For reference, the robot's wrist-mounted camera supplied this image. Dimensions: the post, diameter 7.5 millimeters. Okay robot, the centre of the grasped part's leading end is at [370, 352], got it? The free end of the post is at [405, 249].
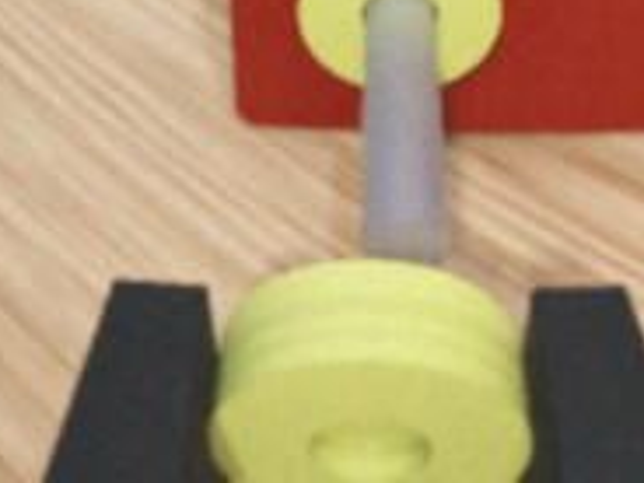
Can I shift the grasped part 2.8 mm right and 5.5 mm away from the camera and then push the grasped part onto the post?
Yes. It's already straight, so go ahead.
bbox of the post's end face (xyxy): [361, 221, 449, 277]
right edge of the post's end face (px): [449, 249]
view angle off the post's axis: 49°
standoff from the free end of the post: 15.3 mm
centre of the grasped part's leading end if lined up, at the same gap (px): [410, 394]
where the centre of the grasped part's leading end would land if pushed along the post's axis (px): [370, 206]
